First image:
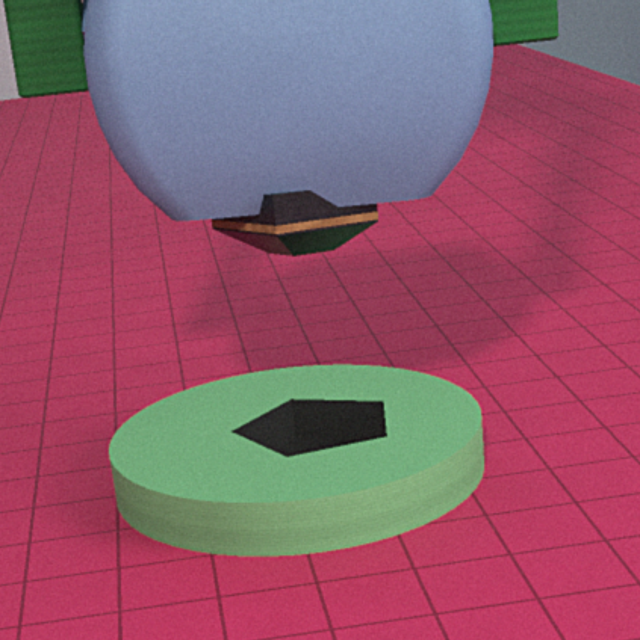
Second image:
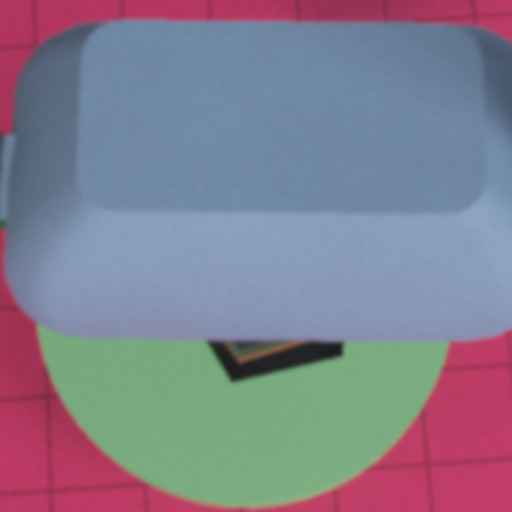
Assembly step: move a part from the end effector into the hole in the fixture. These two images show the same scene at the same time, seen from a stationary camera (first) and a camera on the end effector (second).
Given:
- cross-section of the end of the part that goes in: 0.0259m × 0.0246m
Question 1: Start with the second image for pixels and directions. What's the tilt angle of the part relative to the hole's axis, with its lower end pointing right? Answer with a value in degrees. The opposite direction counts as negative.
-1
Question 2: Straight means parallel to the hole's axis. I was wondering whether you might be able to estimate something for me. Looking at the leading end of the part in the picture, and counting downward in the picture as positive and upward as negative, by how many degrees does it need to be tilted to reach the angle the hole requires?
-4°
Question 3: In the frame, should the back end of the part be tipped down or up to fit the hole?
down
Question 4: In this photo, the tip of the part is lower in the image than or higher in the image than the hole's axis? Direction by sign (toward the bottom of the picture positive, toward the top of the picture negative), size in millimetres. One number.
2.9
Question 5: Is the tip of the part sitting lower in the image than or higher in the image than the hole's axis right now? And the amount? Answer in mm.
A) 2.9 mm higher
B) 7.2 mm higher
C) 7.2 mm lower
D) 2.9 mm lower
D
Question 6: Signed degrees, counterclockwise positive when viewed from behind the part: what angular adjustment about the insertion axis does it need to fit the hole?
-4
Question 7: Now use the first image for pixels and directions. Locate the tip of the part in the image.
(303, 249)
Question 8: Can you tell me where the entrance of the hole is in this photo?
(315, 424)
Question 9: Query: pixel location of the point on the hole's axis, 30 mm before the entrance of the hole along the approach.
(297, 245)
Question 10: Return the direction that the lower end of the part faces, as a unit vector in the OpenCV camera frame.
[0.09, 0.95, 0.30]
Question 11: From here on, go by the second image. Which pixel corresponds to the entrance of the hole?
(269, 294)
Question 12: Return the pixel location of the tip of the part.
(273, 270)
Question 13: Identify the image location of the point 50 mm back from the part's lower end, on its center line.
(281, 122)
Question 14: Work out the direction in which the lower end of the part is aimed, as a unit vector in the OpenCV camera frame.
[-0.01, 0.31, 0.95]
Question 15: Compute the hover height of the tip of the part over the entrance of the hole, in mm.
29.9 mm
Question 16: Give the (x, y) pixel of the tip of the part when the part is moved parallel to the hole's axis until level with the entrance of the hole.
(274, 314)
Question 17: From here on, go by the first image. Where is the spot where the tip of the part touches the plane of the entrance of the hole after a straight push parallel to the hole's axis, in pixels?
(321, 429)
